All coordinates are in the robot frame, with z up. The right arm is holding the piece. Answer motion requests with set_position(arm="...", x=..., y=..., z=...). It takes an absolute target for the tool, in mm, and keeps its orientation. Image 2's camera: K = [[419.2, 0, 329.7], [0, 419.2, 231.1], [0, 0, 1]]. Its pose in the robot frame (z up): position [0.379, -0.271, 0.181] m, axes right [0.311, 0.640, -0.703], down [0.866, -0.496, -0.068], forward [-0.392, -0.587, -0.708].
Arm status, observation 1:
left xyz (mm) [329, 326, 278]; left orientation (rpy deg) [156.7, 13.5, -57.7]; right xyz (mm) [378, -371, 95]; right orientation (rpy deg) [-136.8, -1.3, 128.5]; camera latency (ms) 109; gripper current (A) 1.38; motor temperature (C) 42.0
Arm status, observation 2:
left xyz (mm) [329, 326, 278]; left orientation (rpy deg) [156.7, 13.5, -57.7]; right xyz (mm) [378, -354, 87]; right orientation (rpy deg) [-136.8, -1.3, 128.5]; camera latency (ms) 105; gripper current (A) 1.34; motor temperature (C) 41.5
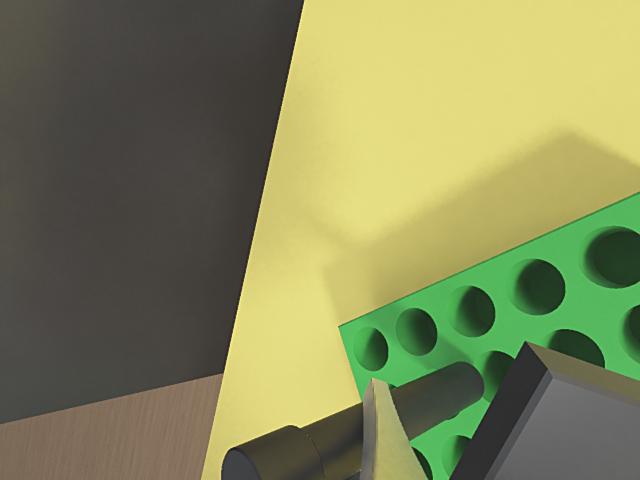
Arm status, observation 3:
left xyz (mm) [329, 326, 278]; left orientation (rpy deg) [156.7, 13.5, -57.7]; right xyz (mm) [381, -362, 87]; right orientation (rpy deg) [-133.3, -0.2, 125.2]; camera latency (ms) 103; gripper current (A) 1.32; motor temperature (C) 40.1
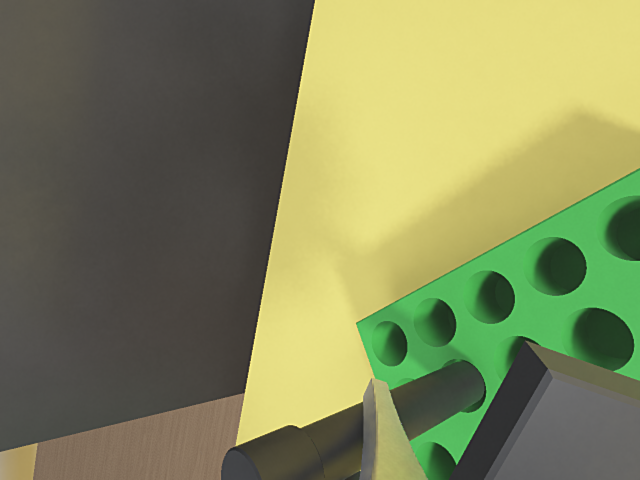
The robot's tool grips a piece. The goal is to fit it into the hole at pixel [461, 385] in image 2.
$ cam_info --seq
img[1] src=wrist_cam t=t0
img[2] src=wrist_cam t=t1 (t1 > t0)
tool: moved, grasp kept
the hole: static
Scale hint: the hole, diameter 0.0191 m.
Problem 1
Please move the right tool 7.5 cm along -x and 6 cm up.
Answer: set_position(arm="right", x=306, y=-362, z=147)
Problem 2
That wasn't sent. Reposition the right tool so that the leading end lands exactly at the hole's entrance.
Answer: set_position(arm="right", x=382, y=-365, z=84)
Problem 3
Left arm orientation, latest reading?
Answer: [156.7, 13.5, -57.7]
